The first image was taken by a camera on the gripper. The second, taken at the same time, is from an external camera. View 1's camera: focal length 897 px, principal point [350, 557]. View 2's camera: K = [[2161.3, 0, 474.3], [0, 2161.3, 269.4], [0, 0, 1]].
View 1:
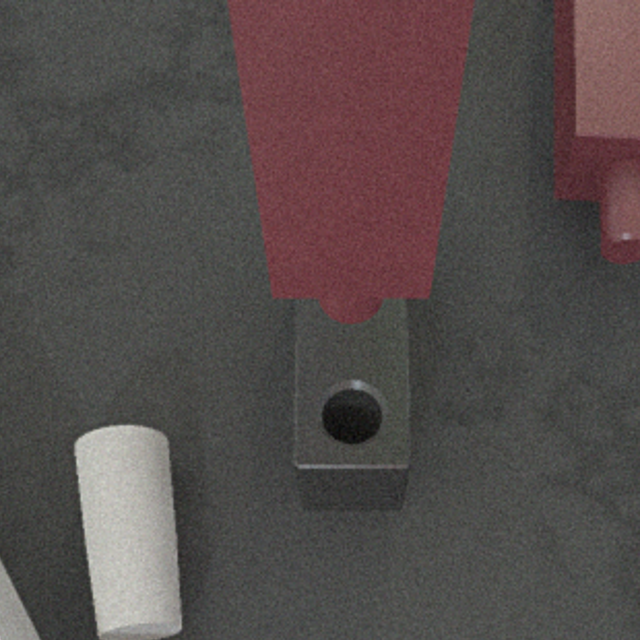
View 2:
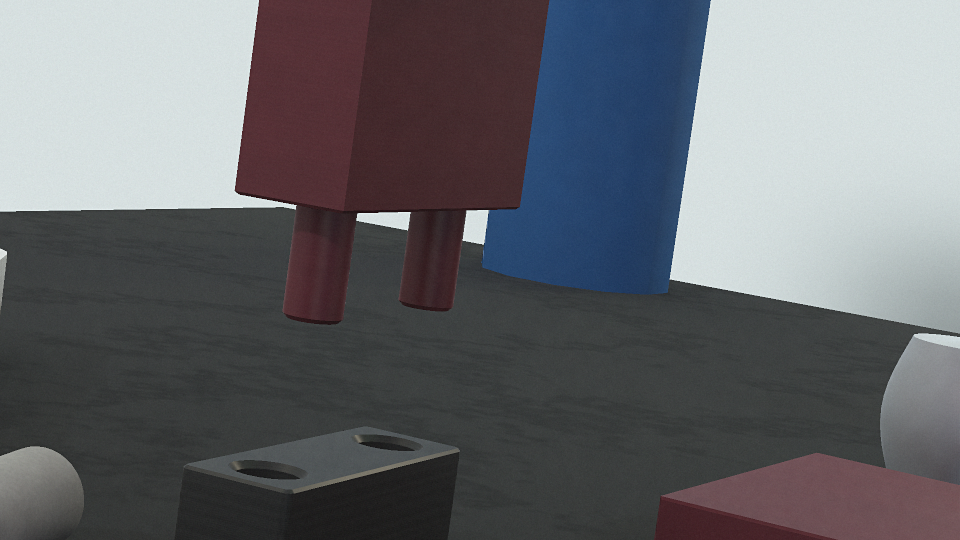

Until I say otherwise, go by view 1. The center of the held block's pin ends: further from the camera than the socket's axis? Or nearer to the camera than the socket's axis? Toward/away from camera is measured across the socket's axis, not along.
Further
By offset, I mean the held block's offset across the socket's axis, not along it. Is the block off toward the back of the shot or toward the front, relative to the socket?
Toward the back
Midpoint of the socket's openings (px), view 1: [352, 312]
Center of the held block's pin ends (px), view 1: [350, 185]
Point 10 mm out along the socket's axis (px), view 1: [352, 271]
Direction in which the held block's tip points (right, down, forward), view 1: [0.00, 0.28, 0.96]
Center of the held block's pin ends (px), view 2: [371, 313]
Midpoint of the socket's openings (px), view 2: [330, 455]
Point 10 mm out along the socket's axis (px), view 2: [340, 381]
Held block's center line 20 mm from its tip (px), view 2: [391, 165]
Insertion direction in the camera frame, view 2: [-0.14, 0.98, 0.11]
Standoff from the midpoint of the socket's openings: 18.8 mm
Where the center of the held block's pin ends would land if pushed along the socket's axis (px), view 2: [353, 449]
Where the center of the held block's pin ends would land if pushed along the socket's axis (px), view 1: [351, 273]
